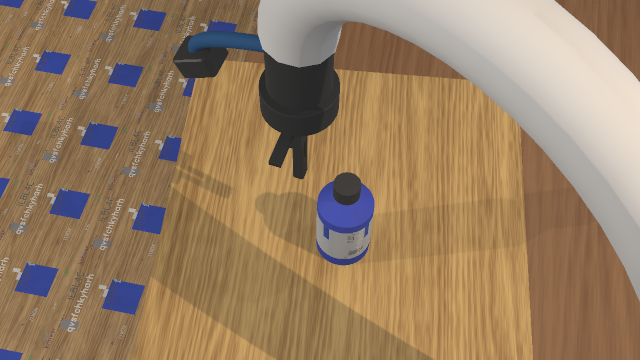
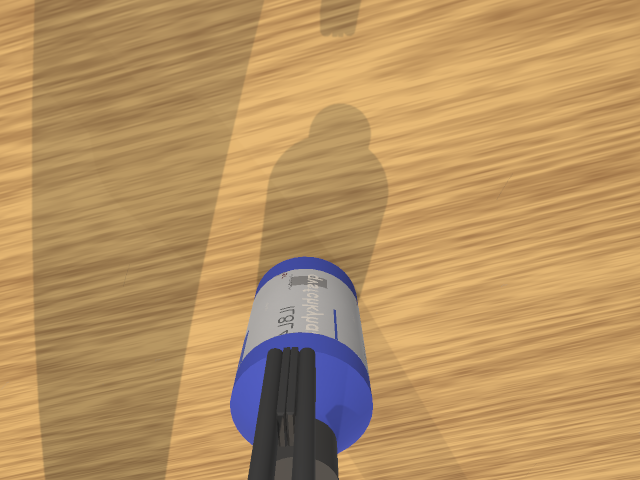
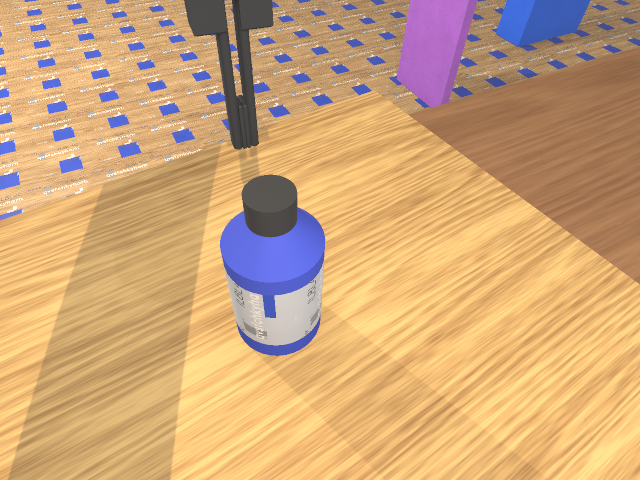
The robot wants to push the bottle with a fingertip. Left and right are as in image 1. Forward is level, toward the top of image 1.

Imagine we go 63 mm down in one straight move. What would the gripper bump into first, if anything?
Nothing
